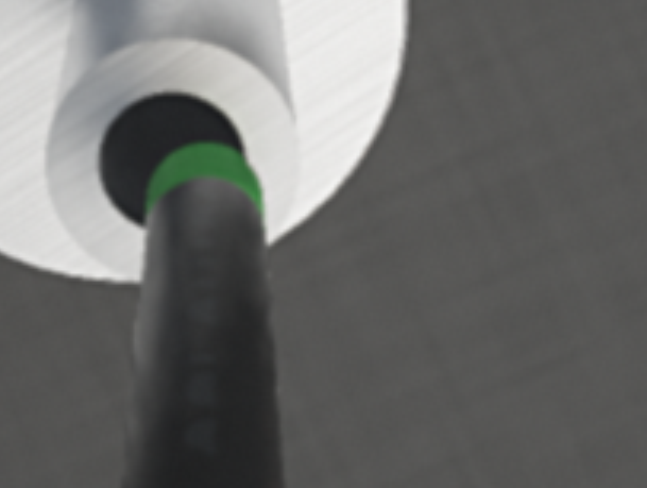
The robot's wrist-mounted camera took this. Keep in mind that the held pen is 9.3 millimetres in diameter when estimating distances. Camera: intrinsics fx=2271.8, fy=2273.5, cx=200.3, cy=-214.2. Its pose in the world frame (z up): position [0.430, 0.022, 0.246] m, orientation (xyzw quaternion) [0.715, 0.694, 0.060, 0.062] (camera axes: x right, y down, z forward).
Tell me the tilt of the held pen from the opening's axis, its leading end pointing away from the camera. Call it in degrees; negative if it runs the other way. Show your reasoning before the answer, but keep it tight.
If it were straight, the held pen would be seen about 20° from end-on
It's seen about 18° from end-on
Its tail end leans 20 - 18 = 2° closer to the camera, so its leading end points farther from the camera
So: 2
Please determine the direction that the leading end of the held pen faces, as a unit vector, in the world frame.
[0.04, 0.01, -1.00]
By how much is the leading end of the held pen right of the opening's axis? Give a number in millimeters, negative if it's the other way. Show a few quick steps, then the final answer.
Leading end at (206, 196), opening at (172, 163)
Gap along the axis ≈ 1.9 mm
Pushed straight in, it lands at (206, 188)
Its miss has a component of 34.1 px right
Scale that way ≈ 12.5 px/mm
Offset = 34.1 / 12.5 = 2.7 mm
So: 2.7
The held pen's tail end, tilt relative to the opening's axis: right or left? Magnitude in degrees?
0°
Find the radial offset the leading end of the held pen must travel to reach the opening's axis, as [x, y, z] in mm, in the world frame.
[-2.1, -2.6, 0.0]
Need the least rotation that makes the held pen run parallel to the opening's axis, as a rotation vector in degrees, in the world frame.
[0, 2, 0]
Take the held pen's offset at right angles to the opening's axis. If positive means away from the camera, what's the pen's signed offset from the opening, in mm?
+2.0 mm
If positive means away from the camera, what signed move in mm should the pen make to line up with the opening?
-2.0 mm
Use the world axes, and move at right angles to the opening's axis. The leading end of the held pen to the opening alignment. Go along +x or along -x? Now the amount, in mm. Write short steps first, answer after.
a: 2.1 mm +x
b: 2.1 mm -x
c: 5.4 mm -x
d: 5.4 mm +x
Move right ≈ -2.7 mm, along [0.04, 1.00, 0.00]
Move farther from the camera ≈ -2.0 mm, along [1.00, -0.04, 0.00]
x: -2.7 × 0.04 + -2.0 × 1.0 = -2.1 mm
So: b
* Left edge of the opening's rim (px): (97, 162)
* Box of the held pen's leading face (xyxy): [161, 152, 251, 240]
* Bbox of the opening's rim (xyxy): [97, 91, 247, 235]
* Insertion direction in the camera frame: [0.00, -0.17, 0.99]
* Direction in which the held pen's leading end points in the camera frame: [0.01, -0.14, 0.99]
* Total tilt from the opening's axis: 2°
